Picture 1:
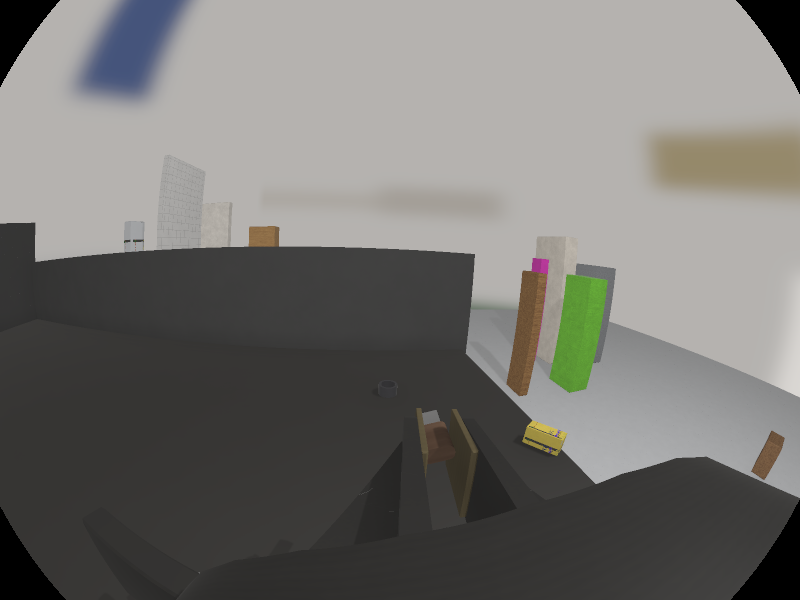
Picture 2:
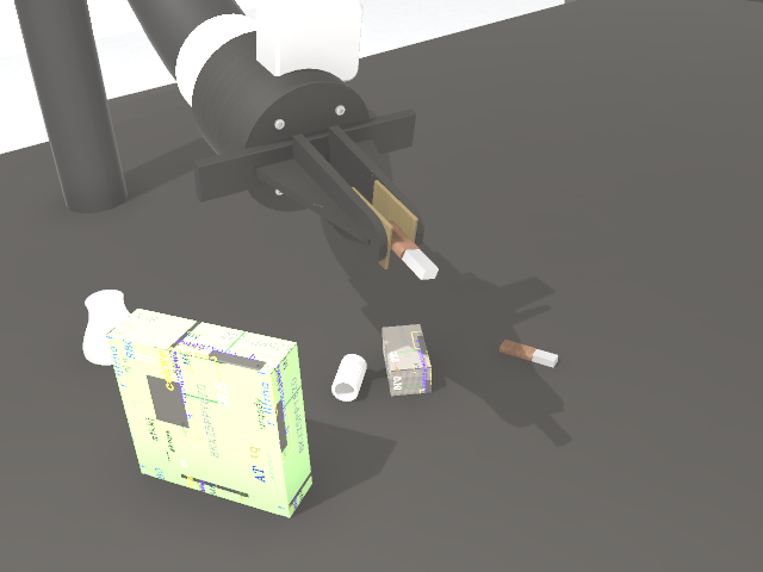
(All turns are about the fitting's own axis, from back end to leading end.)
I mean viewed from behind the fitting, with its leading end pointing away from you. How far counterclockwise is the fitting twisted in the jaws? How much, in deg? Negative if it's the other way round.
+16.5

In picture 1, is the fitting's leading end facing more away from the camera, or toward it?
Away
